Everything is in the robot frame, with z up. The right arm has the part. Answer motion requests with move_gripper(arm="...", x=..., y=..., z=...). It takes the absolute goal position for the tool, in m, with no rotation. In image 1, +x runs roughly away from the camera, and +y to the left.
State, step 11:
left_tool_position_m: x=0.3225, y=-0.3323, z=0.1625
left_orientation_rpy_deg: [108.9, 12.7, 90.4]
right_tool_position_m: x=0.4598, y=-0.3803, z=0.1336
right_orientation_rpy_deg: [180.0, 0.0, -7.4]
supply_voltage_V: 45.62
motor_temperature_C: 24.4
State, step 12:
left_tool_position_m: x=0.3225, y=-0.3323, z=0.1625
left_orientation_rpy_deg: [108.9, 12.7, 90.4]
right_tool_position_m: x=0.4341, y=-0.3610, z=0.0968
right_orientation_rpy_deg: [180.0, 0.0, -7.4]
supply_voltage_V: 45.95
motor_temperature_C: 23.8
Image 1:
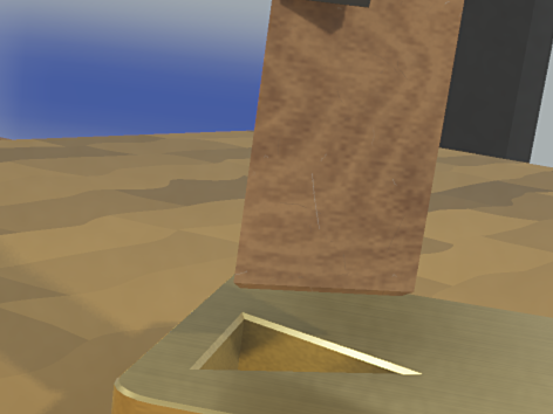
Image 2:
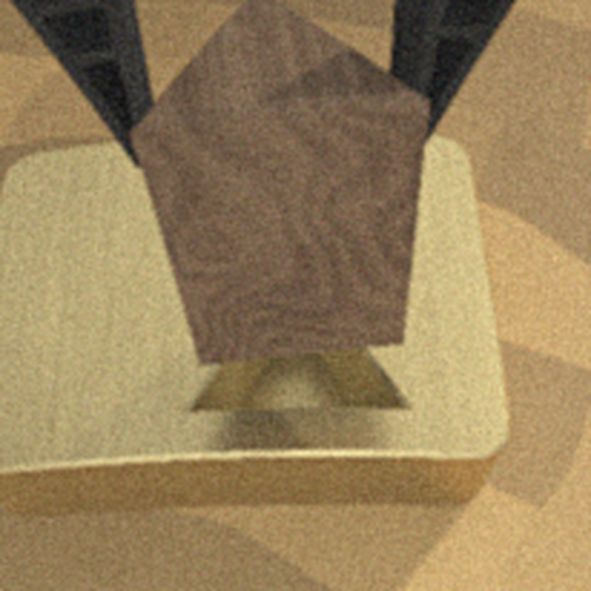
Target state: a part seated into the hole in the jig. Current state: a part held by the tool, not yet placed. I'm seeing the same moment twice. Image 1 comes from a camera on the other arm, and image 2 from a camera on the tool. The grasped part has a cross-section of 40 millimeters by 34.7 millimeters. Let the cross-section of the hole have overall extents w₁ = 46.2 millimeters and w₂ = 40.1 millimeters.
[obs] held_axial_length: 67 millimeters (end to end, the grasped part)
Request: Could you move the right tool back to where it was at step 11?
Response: move_gripper(arm="right", x=0.4598, y=-0.3803, z=0.1336)
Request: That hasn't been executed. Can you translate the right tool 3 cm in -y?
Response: move_gripper(arm="right", x=0.4341, y=-0.3910, z=0.0968)
